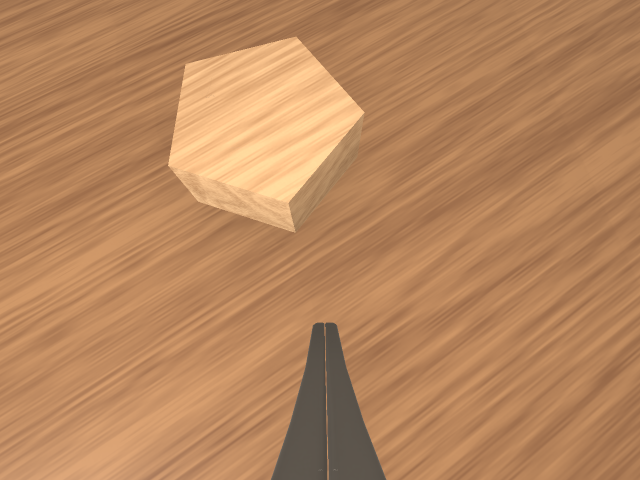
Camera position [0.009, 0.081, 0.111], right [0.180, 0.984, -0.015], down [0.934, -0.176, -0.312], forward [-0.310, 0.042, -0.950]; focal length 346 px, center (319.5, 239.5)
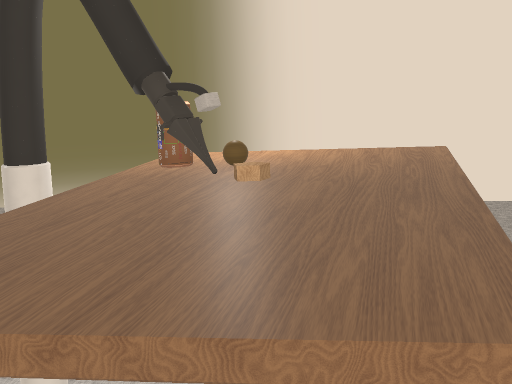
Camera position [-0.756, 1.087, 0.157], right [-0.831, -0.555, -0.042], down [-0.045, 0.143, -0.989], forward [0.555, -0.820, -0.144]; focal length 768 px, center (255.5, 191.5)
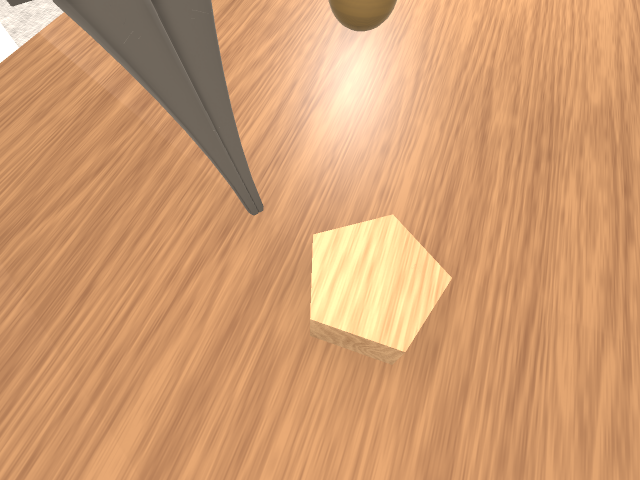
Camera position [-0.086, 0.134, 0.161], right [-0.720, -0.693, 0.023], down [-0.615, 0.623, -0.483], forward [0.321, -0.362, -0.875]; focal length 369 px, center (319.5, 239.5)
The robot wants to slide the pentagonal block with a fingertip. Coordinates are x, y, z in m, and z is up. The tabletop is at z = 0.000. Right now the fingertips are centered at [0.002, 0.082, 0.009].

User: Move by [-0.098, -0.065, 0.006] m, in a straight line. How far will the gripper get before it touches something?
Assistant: About 0.055 m

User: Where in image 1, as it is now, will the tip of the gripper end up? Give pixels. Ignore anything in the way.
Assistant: [91, 78]
